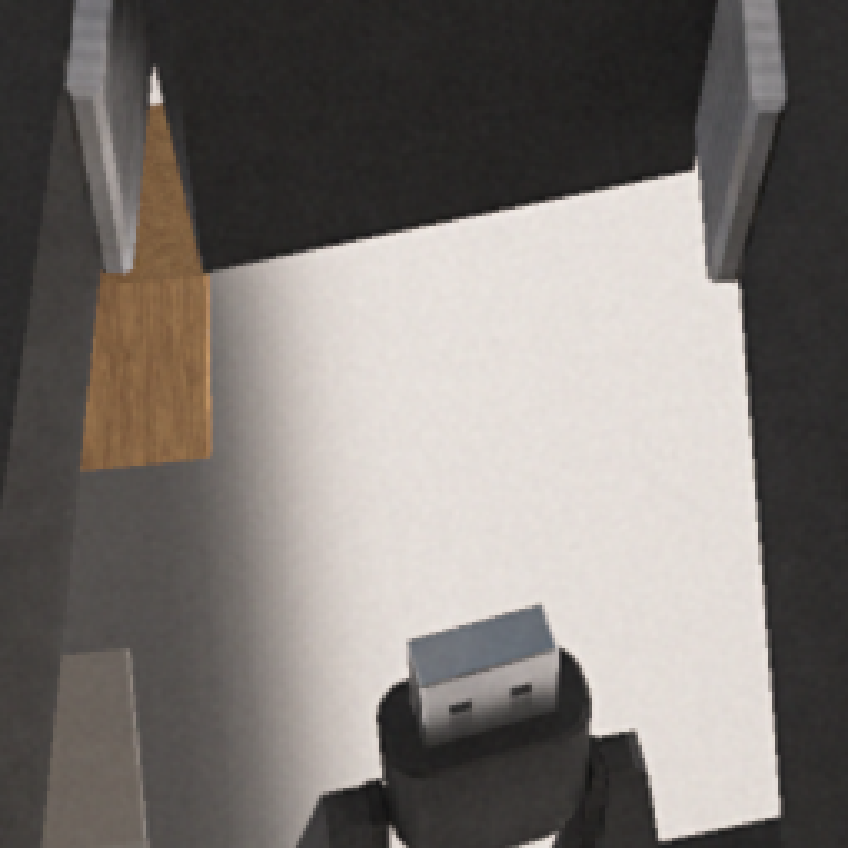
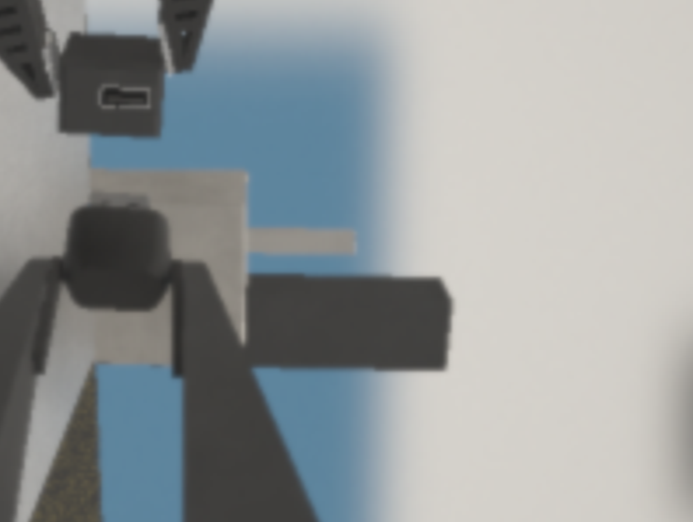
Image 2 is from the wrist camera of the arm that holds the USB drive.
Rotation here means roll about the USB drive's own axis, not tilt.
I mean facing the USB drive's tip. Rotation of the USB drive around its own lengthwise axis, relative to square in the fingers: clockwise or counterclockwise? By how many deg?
3.8° counterclockwise
